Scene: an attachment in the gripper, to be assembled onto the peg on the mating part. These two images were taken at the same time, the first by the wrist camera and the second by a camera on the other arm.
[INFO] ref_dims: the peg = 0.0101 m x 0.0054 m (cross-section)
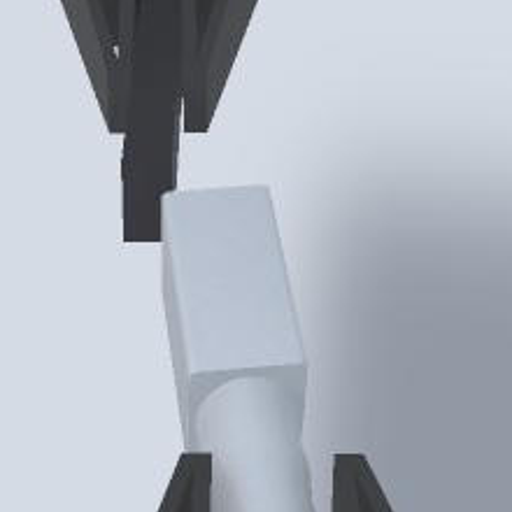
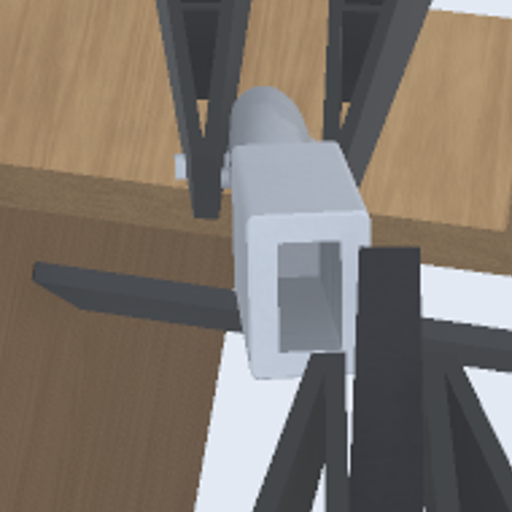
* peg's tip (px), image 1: [147, 203]
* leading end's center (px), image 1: [213, 239]
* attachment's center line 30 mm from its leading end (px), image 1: [254, 468]
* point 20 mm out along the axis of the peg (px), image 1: [137, 310]
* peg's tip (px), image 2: [388, 294]
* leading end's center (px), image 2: [310, 296]
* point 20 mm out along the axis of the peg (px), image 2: [390, 183]
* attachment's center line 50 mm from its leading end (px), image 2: [267, 151]
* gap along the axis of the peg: 3.2 mm
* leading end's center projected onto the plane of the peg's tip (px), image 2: [308, 316]
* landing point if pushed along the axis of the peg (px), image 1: [214, 223]

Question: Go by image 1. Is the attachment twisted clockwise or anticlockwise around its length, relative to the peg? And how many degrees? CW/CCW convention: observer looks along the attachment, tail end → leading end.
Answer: clockwise, 0.4°

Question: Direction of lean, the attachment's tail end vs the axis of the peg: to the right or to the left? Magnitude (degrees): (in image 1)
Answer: right, 8.9°

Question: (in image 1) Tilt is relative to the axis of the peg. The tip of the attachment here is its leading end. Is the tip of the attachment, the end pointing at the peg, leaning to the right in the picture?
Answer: No

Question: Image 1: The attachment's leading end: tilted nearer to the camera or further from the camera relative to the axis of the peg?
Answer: nearer
